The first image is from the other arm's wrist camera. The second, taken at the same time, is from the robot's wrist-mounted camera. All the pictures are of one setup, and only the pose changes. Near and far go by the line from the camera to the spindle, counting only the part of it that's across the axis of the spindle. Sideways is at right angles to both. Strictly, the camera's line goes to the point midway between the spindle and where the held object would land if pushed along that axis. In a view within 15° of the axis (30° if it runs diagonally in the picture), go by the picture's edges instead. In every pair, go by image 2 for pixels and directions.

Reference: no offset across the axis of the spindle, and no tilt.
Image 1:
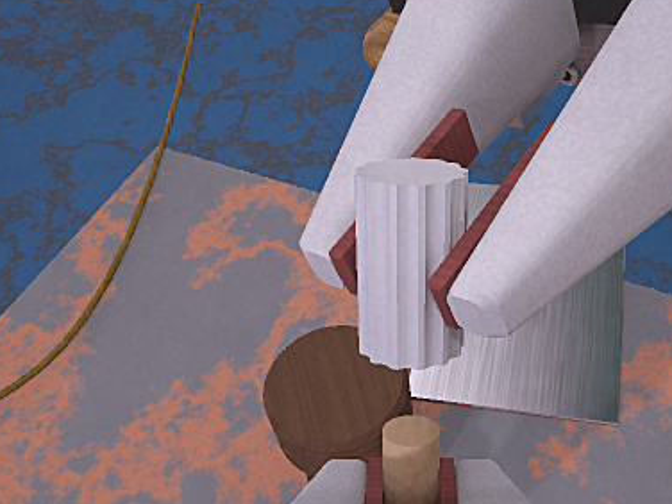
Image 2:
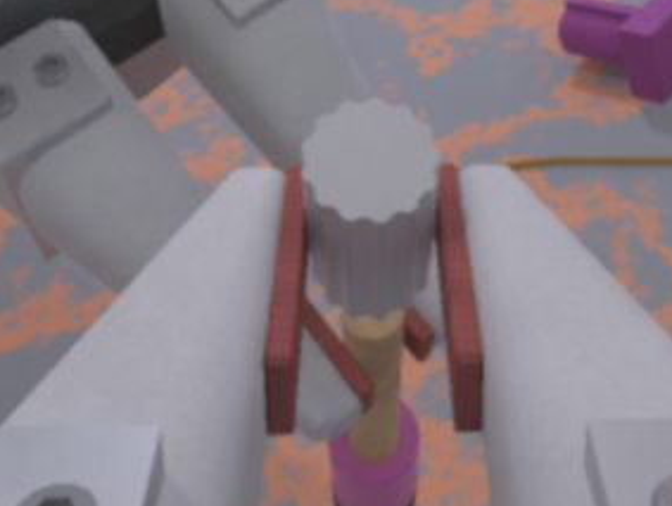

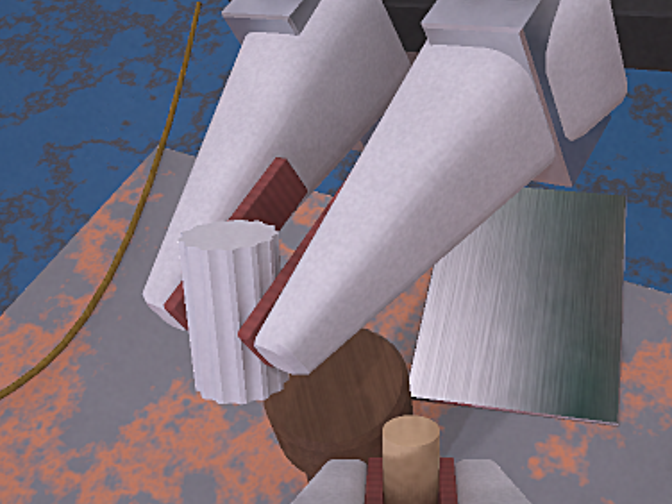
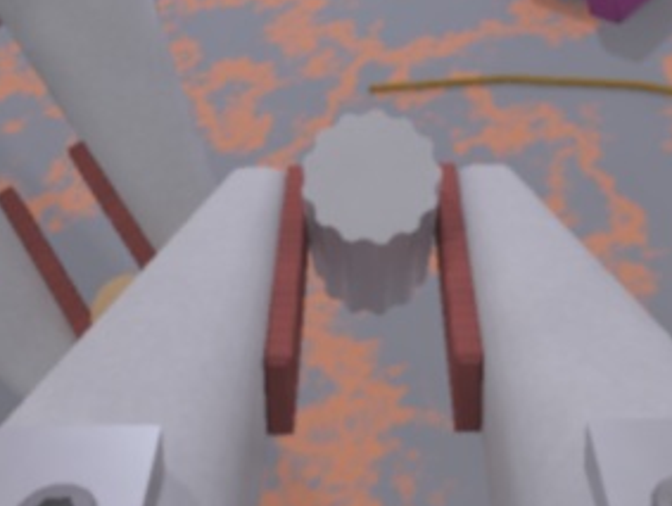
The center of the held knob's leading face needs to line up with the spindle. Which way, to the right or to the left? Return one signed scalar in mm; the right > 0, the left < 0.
-28

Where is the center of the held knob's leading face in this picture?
[371, 254]

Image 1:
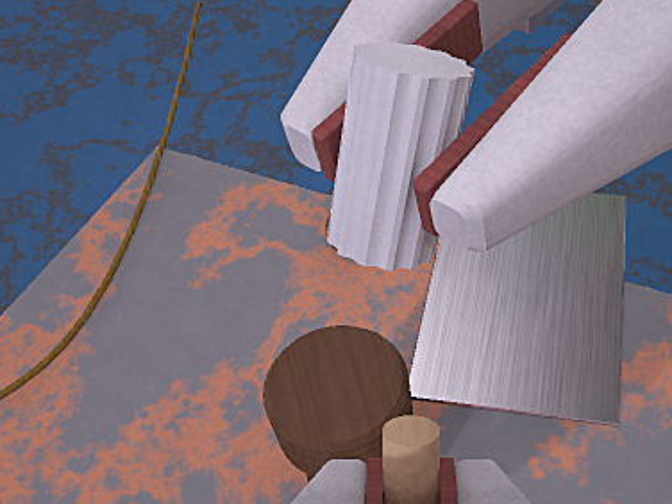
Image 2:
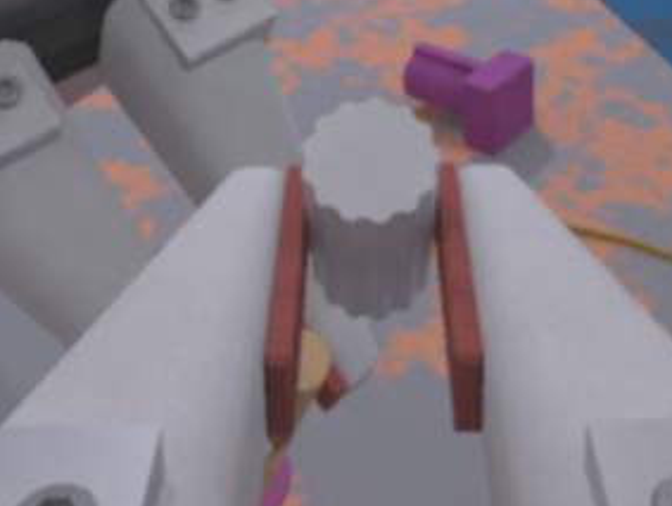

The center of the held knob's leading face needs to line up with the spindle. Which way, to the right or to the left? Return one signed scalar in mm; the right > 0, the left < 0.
-3

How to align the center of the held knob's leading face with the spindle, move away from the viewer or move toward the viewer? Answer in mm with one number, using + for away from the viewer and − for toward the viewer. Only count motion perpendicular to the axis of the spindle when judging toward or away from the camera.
-3

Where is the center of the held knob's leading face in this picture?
[371, 260]

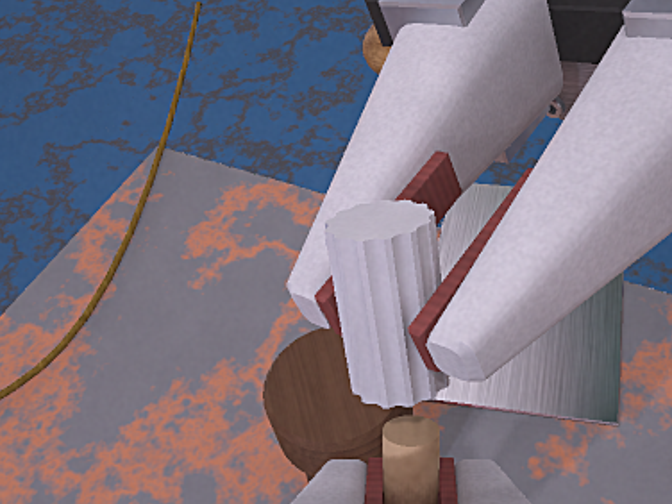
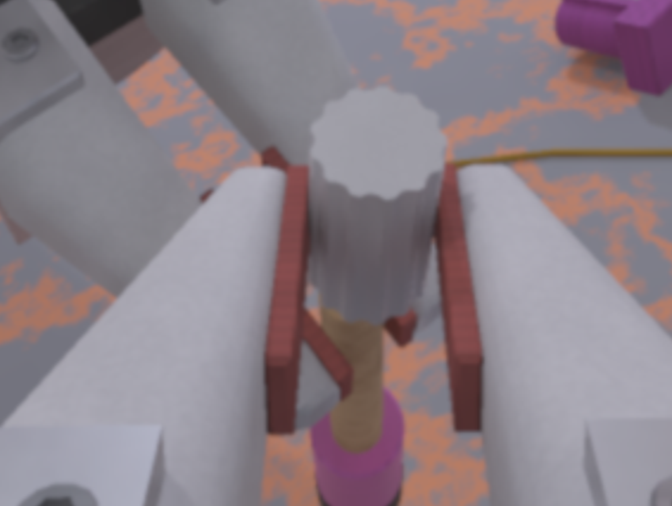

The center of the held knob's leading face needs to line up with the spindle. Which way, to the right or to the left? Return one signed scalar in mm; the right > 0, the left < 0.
-2

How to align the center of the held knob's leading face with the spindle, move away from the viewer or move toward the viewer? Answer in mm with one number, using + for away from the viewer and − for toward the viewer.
1

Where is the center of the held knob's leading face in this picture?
[368, 267]

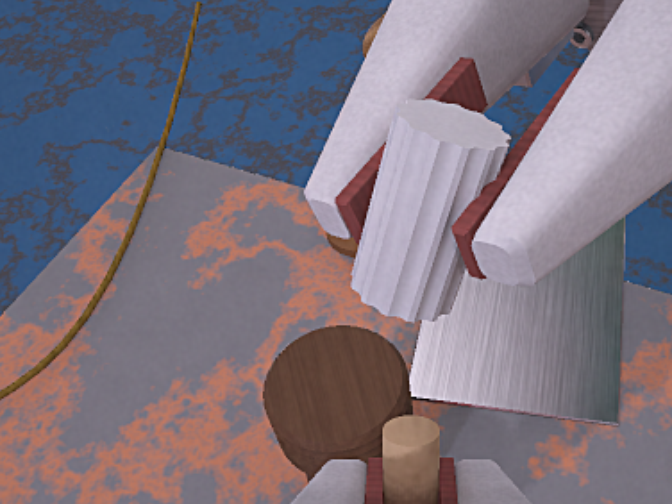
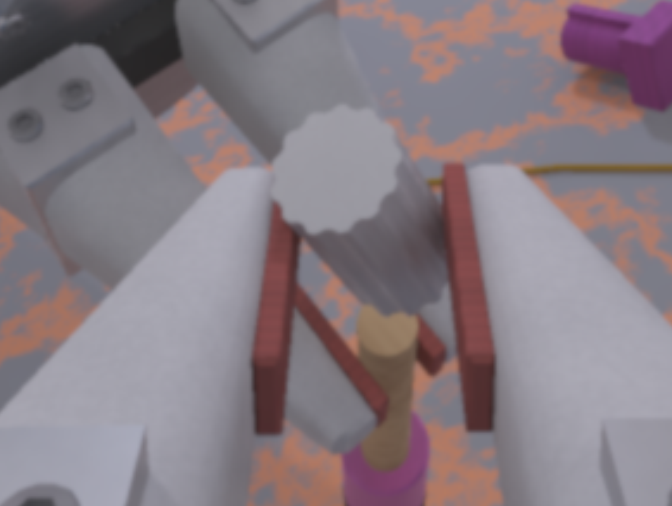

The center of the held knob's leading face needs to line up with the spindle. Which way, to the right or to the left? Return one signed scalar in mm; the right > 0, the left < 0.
-2

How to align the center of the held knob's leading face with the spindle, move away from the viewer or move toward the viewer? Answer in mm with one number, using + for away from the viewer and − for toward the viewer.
0

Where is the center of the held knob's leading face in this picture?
[402, 256]
